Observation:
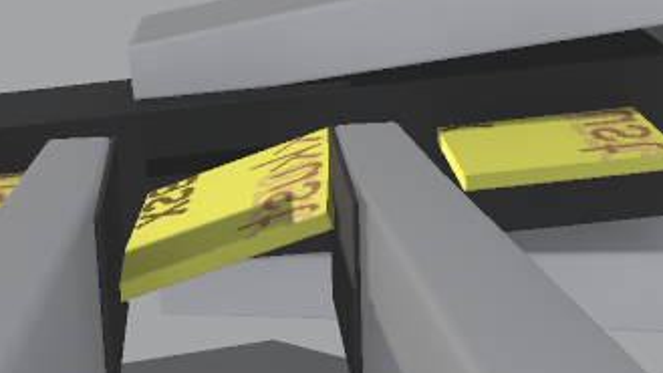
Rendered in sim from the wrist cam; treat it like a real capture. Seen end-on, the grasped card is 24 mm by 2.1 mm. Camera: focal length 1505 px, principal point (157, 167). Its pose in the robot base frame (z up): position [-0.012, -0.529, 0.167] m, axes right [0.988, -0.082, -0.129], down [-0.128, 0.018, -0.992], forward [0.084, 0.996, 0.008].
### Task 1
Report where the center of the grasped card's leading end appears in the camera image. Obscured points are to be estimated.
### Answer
(241, 167)

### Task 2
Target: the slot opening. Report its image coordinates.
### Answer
(241, 158)

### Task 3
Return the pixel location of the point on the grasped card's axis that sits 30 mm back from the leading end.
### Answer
(221, 251)

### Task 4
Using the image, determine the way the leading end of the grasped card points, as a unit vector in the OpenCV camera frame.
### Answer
[0.12, -0.29, 0.95]

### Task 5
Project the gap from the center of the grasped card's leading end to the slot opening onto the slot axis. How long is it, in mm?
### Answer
3.8 mm

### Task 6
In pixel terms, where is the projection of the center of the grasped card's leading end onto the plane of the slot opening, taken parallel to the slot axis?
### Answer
(241, 158)

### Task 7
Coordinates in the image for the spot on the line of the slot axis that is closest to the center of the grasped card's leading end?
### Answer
(241, 166)

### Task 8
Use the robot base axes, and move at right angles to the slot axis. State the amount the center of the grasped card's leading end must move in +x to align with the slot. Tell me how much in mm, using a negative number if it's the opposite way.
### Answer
0.0

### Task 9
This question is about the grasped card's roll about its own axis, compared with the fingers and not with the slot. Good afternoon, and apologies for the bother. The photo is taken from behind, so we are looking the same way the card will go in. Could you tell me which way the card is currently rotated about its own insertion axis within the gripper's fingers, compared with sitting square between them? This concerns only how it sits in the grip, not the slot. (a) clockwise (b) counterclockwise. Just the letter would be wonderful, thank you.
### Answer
b

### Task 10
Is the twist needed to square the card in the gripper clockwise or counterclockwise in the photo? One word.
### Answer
clockwise

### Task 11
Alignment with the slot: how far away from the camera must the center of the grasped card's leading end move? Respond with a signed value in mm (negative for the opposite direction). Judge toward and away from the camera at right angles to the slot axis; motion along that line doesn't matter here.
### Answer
0.0

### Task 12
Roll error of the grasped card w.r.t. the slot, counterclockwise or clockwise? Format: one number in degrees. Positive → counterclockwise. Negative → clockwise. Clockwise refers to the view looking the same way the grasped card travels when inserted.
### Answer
16

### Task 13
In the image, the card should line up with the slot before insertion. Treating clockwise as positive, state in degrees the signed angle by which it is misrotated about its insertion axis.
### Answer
-16°

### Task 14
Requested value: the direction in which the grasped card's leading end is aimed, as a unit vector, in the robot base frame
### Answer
[0.24, 0.93, 0.28]

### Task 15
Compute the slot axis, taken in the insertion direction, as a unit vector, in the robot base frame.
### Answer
[0.14, 0.95, 0.29]

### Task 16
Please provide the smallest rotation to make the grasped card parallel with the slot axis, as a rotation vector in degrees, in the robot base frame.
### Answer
[0, -2, 5]

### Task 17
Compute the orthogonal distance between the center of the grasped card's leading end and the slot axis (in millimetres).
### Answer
0.0 mm

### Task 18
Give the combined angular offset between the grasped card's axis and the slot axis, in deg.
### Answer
5 deg
